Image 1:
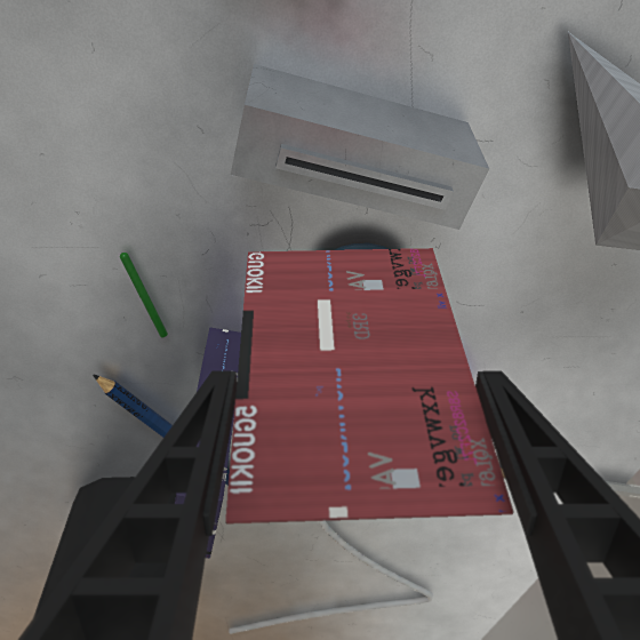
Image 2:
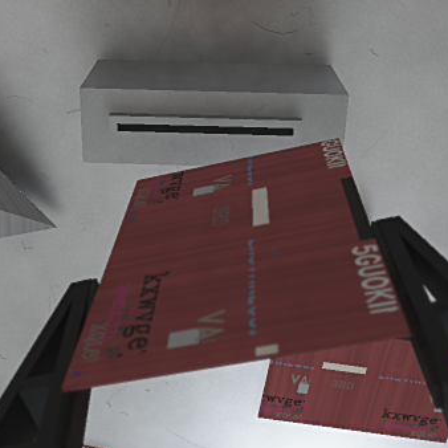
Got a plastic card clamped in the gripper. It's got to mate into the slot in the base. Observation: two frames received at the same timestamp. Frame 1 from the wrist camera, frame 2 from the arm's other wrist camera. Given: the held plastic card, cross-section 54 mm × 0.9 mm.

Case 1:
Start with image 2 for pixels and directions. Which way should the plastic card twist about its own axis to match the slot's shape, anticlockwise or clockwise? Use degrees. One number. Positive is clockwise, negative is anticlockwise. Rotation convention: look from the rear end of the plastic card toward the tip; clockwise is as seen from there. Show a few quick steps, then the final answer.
Across its tip, its midline runs from [142, 180] to [333, 140]
Matched to the slot, that would run from [139, 156] to [334, 164]
So it's rolled about 15° anticlockwise
So: 15
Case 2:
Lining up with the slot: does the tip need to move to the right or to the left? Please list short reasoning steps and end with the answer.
Tip at [236, 160], slot at [204, 129]
Gap along the axis ≈ 38.5 mm
Pushed straight in, it lands at [232, 115]
Its miss has a component of 28.1 px to the right
Scale that way ≈ 3.19 px/mm
Offset = 28.1 / 3.19 = 8.8 mm
So: left
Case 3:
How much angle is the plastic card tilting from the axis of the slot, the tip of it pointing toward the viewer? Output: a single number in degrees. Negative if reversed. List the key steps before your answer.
If it were straight, the plastic card would be seen about 21° from end-on
It's seen about 21° from end-on
Its rear end leans 21 - 21 = 0°
So: 0
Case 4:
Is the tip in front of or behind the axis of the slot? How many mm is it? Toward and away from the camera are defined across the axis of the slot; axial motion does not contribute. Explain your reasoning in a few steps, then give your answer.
Image 2: tip at [236, 160], slot at [204, 129]
Image 1: tip at [340, 250], slot at [365, 180]
Let g be the gap along the axis, d the offset away from image 2's camera, and s the offset to the right in image 2
s ≈ 8.8 mm
In image 2 it looks 7.8 mm out along the axis: 0.32 g + 0.94 d - 0.06 s = 7.8
In image 1 it looks 19.0 mm out along the axis: 0.48 g - 0.81 d - 0.33 s = 19.0
Solving: g = 38.5 mm, d = -4.2 mm
So: in front, 4.2 mm
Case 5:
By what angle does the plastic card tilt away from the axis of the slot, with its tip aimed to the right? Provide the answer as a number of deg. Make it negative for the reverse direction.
2
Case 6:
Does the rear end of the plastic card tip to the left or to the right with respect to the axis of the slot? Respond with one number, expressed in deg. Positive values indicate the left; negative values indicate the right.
2
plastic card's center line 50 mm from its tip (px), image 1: [354, 376]
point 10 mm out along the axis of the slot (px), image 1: [367, 194]
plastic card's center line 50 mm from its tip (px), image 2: [232, 251]
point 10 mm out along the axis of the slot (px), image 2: [204, 140]
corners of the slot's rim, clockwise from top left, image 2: [116, 123], [293, 128], [293, 135], [117, 131]
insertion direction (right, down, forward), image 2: [0.04, -0.39, 0.92]
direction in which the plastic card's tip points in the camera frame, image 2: [0.08, -0.38, 0.92]
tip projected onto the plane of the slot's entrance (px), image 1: [337, 186]
